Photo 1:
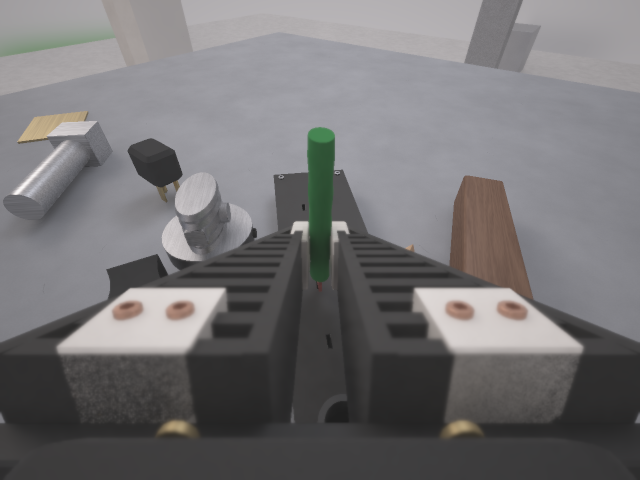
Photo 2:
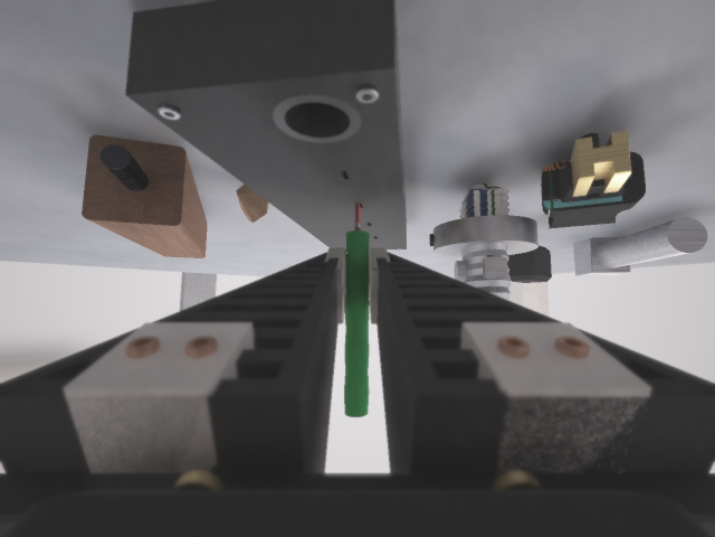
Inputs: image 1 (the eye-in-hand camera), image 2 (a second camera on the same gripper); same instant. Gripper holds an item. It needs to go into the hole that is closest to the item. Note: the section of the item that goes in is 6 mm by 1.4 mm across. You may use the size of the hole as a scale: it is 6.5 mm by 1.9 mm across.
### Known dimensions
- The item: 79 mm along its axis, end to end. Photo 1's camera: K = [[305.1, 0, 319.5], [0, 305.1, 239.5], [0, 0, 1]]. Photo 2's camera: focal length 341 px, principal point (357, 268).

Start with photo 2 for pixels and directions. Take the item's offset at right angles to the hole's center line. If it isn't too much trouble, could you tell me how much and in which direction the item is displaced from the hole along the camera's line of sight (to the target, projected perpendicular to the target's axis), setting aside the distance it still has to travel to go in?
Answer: 3 mm toward the camera

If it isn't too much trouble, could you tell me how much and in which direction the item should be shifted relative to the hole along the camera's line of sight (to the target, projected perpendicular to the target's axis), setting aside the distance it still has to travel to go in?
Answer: 3 mm away from the camera
